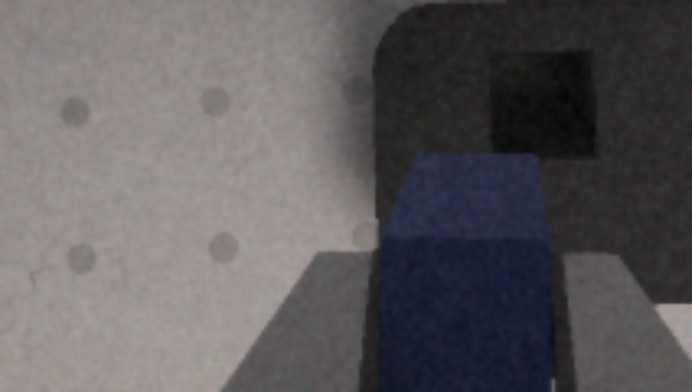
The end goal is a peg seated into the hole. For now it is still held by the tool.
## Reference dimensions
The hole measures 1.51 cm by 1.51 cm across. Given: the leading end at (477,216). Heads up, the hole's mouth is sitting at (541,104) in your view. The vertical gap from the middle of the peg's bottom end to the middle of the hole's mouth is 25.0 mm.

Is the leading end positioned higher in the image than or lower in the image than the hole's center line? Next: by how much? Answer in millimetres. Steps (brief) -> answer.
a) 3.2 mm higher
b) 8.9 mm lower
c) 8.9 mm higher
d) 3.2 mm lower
Leading end at (477,216), hole at (541,104)
Gap along the axis ≈ 25.0 mm
Pushed straight in, it lands at (475,166)
Its miss has a component of 61.7 px down in the image
Scale that way ≈ 6.96 px/mm
Offset = 61.7 / 6.96 = 8.9 mm
Final answer: b
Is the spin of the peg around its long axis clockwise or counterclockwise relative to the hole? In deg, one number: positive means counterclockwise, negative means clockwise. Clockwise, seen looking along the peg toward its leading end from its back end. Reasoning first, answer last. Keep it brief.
Across its leading end, its midline runs from (416,215) to (537,217)
Matched to the hole, that would run from (416,216) to (537,215)
So it's rolled about 2° clockwise
Final answer: -2
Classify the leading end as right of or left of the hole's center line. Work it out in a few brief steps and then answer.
Leading end at (477,216), hole at (541,104)
Gap along the axis ≈ 25.0 mm
Pushed straight in, it lands at (475,166)
Its miss has a component of 67.1 px left
Scale that way ≈ 6.79 px/mm
Offset = 67.1 / 6.79 = 9.9 mm
Final answer: Left
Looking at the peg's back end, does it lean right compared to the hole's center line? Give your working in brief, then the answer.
Leading end at (477,216)
30 mm back along its center line: (467,301)
If it were straight, that would be at (480,311)
The difference has a component of 12.8 px left
At about 10.73 px/mm, that's 12.8 / 10.73 = 1.2 mm
Its back end leans asin(1.2 / 30) = 2° that way, so its leading end points right
Final answer: No
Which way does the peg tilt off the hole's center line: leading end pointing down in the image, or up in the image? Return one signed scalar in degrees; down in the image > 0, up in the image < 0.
+2
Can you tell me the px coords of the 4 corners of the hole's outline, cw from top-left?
(488,53), (591,51), (595,155), (492,158)
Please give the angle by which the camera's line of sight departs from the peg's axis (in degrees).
14°
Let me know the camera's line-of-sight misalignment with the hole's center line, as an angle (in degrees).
11°
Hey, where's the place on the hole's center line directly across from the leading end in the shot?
(557,142)
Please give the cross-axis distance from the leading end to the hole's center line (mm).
13.3 mm
